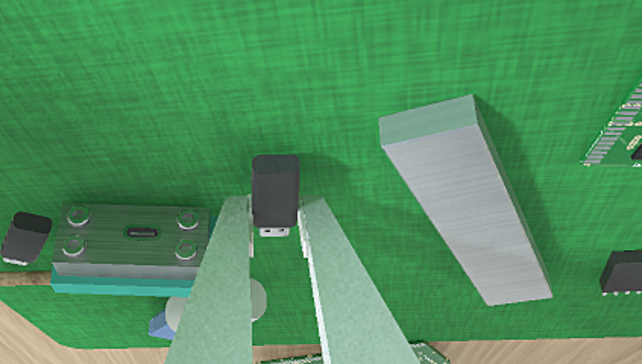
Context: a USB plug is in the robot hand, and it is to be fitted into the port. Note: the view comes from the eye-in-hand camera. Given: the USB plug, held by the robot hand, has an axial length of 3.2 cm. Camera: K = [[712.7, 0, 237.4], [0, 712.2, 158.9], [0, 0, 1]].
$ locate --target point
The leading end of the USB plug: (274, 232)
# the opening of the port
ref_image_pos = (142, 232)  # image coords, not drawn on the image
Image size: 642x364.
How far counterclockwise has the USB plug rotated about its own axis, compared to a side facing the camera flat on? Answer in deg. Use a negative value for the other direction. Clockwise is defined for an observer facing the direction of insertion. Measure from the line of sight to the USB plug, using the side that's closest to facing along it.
3
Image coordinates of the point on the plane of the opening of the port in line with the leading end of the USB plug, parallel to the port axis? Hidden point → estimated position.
(273, 237)
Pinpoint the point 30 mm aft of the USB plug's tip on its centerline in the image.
(275, 168)
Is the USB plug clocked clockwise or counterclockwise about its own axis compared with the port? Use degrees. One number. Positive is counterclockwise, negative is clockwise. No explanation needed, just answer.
2
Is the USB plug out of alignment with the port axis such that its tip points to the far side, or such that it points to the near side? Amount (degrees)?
near side, 5°
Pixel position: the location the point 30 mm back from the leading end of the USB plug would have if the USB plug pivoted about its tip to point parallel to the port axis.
(279, 177)
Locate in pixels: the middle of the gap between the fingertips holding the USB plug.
(273, 201)
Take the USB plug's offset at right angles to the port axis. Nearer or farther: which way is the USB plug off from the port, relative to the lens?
Nearer
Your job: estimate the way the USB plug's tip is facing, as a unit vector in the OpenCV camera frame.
[0.03, 0.59, 0.81]
